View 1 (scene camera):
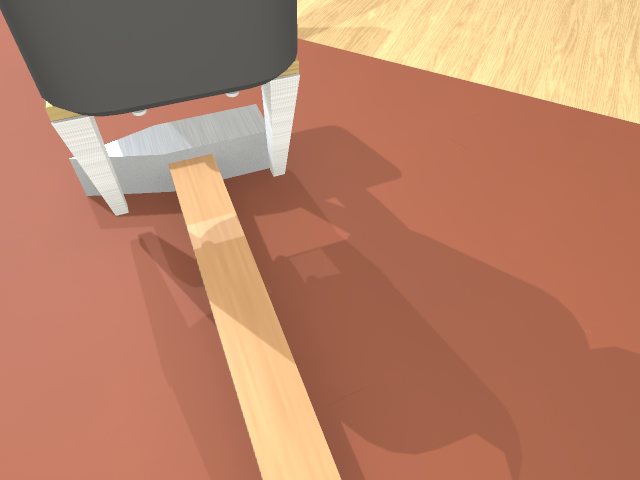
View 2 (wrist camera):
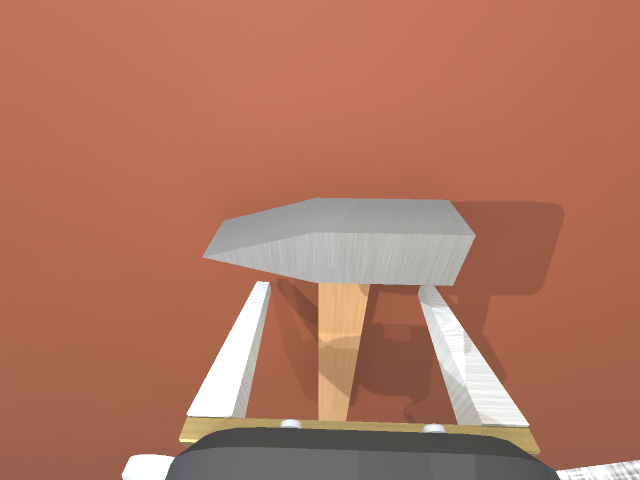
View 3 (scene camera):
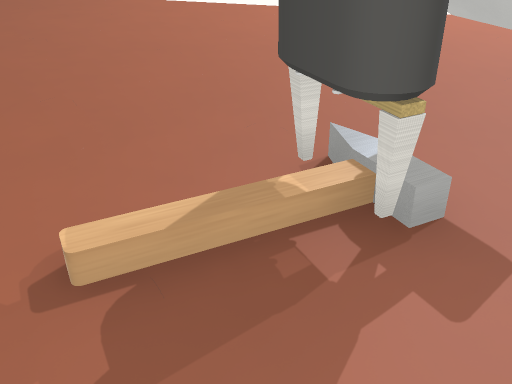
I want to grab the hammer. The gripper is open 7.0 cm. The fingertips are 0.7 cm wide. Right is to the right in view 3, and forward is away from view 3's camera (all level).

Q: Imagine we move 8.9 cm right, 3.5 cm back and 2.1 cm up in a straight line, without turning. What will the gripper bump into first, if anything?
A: The hammer
